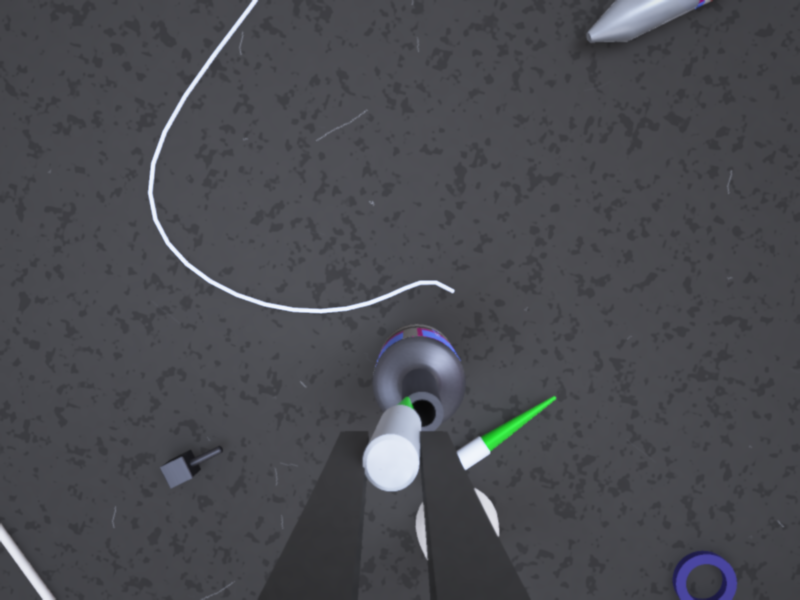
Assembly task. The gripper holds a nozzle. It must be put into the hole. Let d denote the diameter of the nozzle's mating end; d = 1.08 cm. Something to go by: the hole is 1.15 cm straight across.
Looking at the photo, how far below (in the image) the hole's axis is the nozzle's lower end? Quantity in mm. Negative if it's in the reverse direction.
-6.0

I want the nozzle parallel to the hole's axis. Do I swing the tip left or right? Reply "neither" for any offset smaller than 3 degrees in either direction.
neither

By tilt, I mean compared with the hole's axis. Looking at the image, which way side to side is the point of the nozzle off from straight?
Right

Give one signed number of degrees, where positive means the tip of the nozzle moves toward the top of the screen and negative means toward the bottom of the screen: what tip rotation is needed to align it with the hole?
5

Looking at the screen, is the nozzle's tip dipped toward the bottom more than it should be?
Yes

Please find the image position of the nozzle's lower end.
[407, 399]

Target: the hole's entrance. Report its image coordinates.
[422, 413]

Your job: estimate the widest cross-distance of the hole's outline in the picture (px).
28

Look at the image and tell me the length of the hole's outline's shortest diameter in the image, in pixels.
28

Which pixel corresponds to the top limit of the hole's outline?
[422, 399]

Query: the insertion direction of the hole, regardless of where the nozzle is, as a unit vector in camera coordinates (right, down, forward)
[0.03, -0.04, 1.00]

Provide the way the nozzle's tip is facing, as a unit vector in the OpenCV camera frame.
[0.06, 0.04, 1.00]

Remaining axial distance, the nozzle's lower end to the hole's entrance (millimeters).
Unclear when looking along the axis: probably 0 to 10 mm. A look from the side would help.

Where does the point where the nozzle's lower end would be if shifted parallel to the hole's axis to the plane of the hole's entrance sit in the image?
[407, 398]

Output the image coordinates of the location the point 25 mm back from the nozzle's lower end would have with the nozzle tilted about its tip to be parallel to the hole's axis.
[406, 415]

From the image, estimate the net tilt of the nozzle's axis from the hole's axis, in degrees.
5
